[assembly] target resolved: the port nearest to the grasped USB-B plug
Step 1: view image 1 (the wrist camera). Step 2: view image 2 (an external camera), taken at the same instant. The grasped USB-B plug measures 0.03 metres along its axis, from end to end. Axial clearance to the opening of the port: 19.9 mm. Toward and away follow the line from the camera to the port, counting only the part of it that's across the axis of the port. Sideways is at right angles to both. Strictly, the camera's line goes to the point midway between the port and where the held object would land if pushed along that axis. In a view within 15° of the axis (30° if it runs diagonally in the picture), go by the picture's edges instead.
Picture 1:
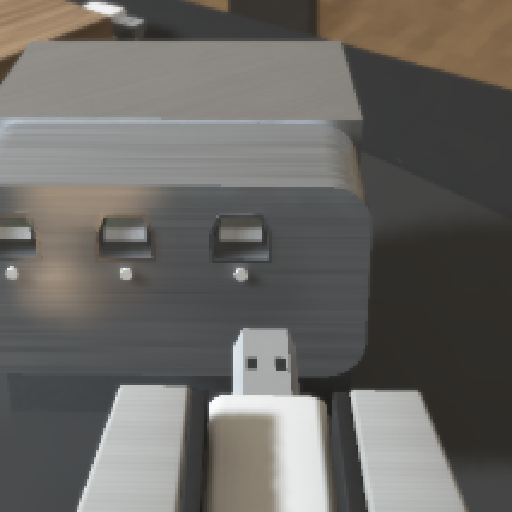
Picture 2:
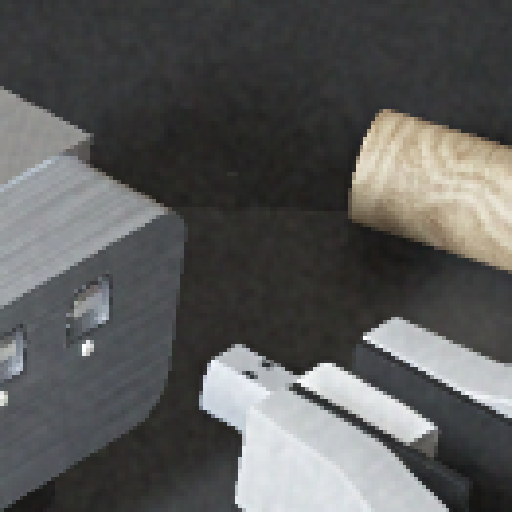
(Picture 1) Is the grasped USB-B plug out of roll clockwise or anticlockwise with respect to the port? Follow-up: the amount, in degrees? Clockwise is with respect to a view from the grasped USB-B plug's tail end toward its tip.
1 degree clockwise
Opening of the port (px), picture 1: (240, 238)
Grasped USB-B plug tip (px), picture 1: (264, 350)
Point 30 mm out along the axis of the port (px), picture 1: (237, 409)
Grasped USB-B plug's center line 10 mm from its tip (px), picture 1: (266, 419)
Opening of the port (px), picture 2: (90, 308)
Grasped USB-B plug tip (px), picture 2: (220, 373)
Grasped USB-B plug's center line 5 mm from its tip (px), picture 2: (250, 390)
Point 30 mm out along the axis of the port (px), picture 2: (267, 408)
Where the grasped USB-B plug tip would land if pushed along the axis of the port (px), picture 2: (105, 307)
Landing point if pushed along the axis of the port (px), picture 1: (262, 246)
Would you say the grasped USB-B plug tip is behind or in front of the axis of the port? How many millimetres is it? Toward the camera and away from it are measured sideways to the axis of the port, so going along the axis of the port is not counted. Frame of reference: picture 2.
3.5 mm behind
